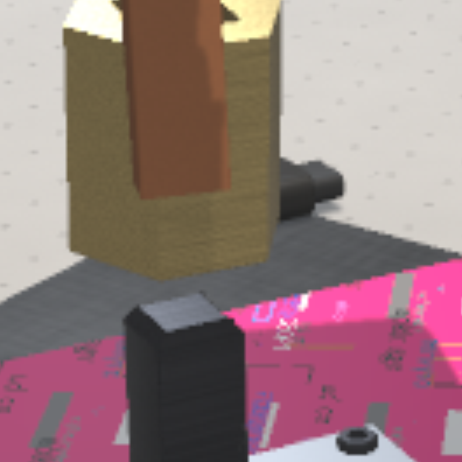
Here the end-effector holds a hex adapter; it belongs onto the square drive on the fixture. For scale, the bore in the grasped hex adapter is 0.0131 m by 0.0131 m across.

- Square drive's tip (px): [183, 312]
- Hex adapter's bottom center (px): [176, 233]
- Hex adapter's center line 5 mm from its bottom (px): [176, 198]
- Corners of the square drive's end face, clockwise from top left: [131, 305], [202, 290], [235, 318], [162, 335]
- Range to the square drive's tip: 35.3 cm
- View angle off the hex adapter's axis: 65°
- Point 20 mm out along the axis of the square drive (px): [177, 173]
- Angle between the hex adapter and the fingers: 5°
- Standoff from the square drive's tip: 12 mm
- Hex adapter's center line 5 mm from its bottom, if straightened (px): [175, 198]
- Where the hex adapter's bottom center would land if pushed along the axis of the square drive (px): [179, 316]
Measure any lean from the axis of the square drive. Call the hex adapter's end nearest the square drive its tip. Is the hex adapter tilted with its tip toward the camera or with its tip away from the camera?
It's tilted 2° with its tip away from the camera.
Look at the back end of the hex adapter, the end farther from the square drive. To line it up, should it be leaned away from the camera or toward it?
Away
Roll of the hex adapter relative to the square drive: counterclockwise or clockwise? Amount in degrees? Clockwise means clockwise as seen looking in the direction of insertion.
Clockwise, 2°
